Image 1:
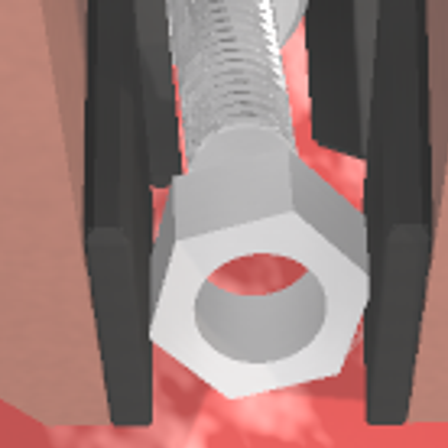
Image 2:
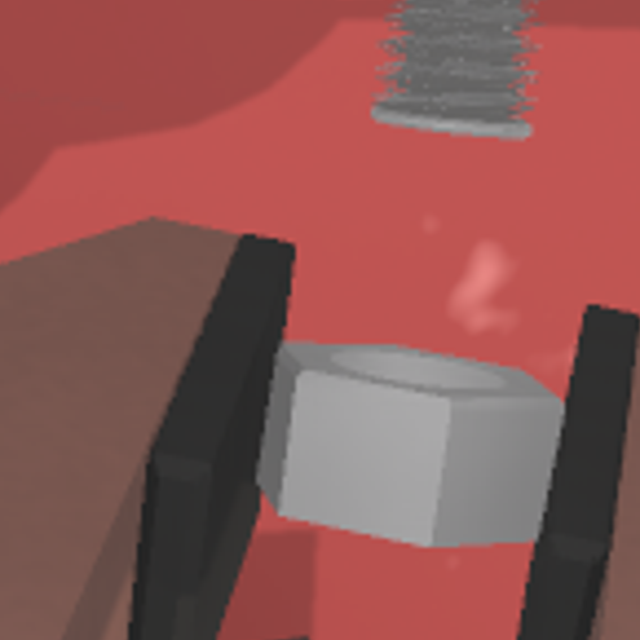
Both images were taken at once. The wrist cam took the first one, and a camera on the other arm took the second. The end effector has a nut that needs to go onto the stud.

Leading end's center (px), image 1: [254, 242]
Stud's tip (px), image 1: [244, 174]
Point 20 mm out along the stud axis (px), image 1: [279, 437]
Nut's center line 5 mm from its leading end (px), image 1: [260, 308]
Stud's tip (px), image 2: [451, 128]
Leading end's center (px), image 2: [418, 369]
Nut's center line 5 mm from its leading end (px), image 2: [398, 506]
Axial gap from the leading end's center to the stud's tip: 8 mm
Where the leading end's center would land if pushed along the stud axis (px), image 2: [443, 131]
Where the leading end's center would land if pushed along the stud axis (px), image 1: [240, 139]

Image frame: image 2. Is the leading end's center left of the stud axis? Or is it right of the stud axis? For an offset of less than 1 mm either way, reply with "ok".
ok

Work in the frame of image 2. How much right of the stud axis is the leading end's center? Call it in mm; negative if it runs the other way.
0

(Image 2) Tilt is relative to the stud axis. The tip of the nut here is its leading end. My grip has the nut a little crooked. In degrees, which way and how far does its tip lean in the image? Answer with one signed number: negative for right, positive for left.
-2°

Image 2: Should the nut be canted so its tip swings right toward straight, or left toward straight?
Left

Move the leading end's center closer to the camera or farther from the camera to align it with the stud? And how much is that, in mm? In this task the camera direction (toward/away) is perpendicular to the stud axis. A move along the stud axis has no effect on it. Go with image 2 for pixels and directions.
2 mm farther

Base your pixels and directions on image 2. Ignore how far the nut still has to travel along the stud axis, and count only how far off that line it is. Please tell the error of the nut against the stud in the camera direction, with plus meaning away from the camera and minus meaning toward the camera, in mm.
-2 mm
